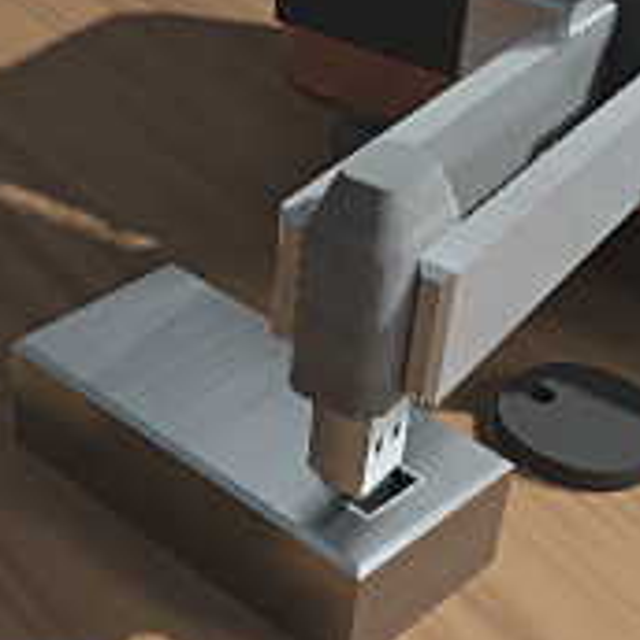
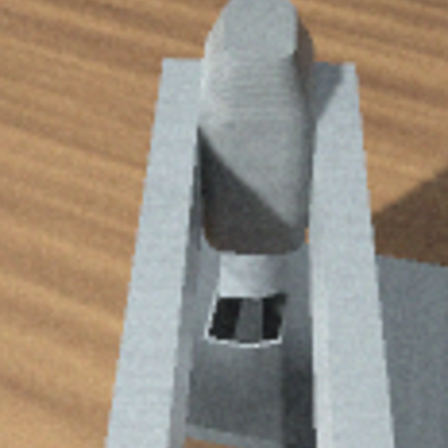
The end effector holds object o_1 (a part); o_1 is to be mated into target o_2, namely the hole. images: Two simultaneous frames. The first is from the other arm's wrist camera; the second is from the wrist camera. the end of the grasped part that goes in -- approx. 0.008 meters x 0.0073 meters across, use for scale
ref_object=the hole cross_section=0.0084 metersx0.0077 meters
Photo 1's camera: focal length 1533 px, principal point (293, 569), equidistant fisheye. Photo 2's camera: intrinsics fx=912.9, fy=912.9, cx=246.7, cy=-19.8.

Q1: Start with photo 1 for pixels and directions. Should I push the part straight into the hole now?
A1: No. Turn the part 10 degrees clockwise, as seen from its rear end. Move the part 2 mm right and 2 mm farther from the camera. Then slide it straight in.
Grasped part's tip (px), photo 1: (351, 467)
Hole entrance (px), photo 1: (366, 480)
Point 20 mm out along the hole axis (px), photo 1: (387, 325)
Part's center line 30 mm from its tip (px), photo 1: (383, 218)
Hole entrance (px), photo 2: (249, 310)
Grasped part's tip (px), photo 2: (254, 268)
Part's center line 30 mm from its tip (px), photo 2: (258, 72)
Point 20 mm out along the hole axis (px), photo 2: (251, 193)
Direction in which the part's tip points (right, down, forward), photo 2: [-0.01, 0.80, 0.60]
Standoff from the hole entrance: 4 mm
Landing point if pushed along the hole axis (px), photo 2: (253, 287)
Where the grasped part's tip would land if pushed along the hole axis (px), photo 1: (347, 493)
